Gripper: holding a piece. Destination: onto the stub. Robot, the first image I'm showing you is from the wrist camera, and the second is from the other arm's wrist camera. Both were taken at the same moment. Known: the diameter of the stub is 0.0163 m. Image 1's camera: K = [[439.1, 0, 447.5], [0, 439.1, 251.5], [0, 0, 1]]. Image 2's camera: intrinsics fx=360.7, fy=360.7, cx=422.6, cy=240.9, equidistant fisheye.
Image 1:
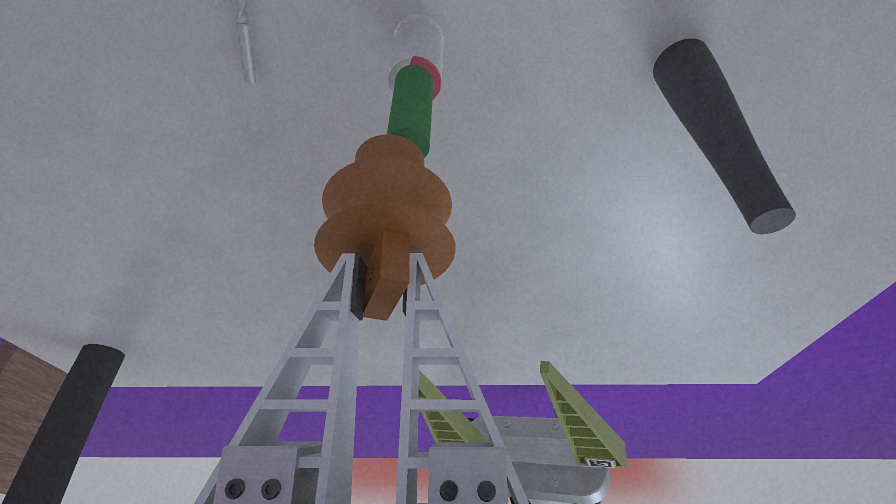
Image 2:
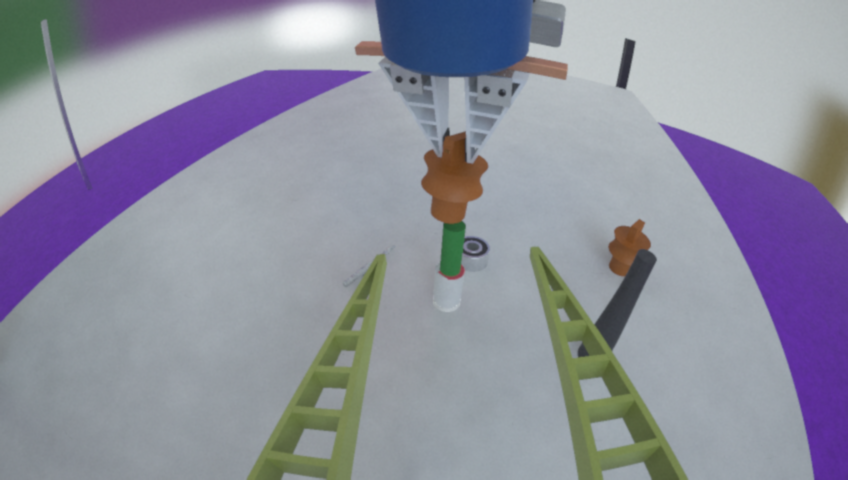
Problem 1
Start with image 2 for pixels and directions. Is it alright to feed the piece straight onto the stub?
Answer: No. Tilt the piece's back end 4 degrees left, pivoting on its leading end. Move the piece 0.006 m right and 0.001 m to the near side. Then guide it straight on.
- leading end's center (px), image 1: [390, 162]
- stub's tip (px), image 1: [407, 146]
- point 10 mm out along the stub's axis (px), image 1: [405, 164]
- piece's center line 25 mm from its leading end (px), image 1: [387, 213]
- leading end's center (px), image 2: [447, 213]
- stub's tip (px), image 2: [454, 225]
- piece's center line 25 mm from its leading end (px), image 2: [452, 182]
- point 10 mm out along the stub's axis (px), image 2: [455, 213]
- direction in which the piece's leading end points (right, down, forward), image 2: [-0.10, 0.77, 0.63]
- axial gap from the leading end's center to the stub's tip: 0.009 m
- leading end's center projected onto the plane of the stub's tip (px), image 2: [446, 223]
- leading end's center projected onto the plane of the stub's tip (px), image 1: [392, 146]
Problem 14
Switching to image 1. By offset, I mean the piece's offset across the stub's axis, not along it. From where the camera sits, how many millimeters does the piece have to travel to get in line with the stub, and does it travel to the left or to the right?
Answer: 6 mm, to the right
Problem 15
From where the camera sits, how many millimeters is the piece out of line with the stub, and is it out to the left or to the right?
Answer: 6 mm, to the left
